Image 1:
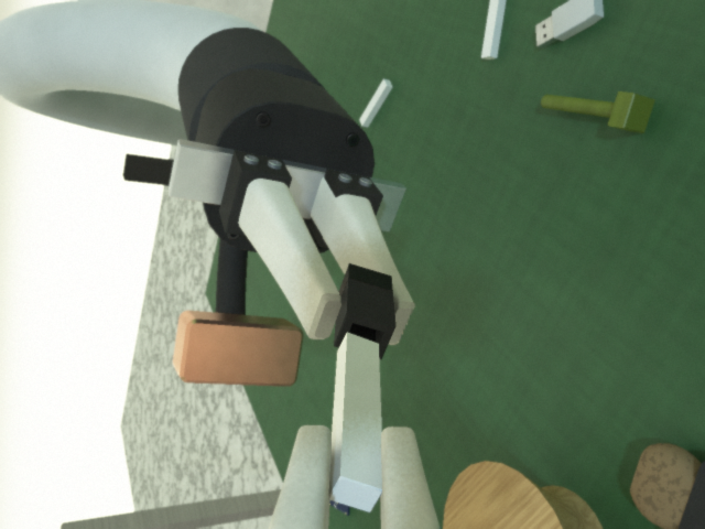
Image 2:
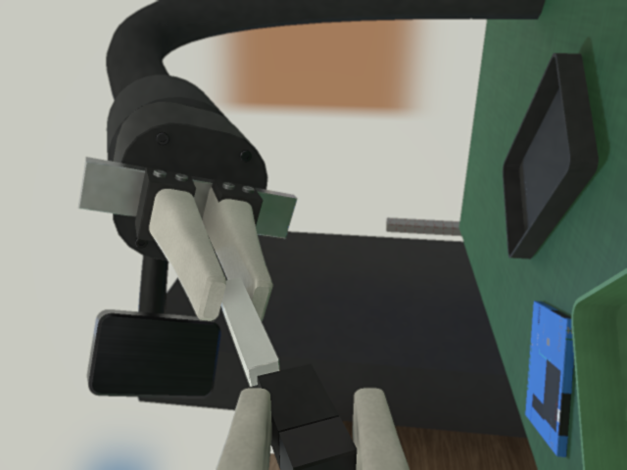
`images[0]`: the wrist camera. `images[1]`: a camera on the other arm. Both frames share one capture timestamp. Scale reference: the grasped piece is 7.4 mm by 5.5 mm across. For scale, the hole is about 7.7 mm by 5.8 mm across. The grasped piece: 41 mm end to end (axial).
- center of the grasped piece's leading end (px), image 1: (357,346)
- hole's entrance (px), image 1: (364,337)
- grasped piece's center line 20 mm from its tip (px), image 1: (356,408)
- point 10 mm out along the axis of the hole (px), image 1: (364,363)
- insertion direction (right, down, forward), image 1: [0.02, -0.45, 0.89]
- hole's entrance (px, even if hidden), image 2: (284,386)
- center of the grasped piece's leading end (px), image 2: (264,373)
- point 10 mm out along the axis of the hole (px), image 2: (272,358)
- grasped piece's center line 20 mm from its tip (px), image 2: (245,326)
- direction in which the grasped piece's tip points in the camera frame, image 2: [0.33, 0.41, -0.85]
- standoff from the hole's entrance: 8 mm
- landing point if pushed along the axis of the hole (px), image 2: (274,397)
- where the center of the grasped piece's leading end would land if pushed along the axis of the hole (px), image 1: (358,326)
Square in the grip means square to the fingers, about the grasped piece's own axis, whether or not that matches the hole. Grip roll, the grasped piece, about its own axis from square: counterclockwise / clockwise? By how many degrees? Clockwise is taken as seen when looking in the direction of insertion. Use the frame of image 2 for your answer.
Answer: 22 degrees clockwise
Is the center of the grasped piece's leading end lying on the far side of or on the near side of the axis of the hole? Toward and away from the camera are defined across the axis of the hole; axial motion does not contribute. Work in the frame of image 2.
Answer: far side
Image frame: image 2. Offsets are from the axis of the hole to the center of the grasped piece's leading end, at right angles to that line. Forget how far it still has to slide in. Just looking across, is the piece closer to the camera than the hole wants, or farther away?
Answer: farther away
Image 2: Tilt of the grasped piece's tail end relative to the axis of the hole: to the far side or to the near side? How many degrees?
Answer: 0 degrees
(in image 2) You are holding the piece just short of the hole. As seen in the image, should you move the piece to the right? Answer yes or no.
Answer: Yes
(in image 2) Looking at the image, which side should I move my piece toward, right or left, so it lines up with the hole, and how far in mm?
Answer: Right, 3 mm
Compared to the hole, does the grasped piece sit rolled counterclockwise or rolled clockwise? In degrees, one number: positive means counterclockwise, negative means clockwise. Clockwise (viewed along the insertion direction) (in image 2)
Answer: -5
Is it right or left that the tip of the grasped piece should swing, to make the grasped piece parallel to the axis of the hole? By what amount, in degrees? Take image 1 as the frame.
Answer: 0 degrees
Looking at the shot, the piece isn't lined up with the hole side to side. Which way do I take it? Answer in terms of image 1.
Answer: Right
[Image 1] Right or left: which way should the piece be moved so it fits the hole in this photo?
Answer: right
